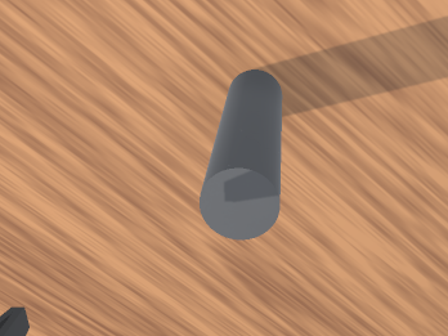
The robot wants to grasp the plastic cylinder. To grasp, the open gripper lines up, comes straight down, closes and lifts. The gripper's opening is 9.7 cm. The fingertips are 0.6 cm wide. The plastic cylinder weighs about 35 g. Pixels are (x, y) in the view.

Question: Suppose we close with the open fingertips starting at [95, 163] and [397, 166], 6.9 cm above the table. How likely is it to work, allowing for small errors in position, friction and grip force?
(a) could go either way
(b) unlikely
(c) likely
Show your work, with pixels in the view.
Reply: Way in: clear.
The fingers overlap it by 2.9 cm from their tips.
Width at the pads: 2.2 cm
Once gripped, the pads press on it head-on.
Weight: about 35 g
Center of mass: [248, 140], 0.1 cm horizontally from the middle of where it's gripped
The pads can hold that.
Answer: c
